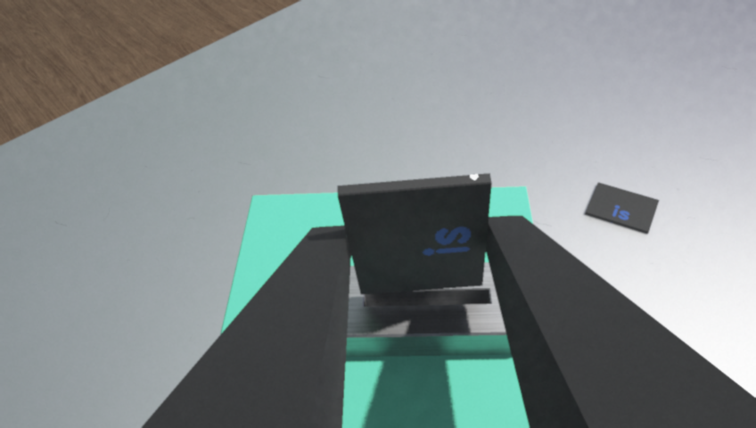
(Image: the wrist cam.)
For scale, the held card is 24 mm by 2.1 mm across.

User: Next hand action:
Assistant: Swing the held card's rear end 5.2° to the far side, pivoting on its lower end. Roll it 2.9° clockwise, as seen from its rear end. Move the held card 1.0 mm right and 0.5 mm to the near side. Then slide it straight in.
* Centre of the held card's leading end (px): [421, 286]
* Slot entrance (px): [426, 297]
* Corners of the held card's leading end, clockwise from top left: [360, 285], [481, 277], [482, 286], [360, 295]
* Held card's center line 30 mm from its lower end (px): [414, 191]
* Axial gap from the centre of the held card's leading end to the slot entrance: 3.2 mm
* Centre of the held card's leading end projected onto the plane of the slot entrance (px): [421, 295]
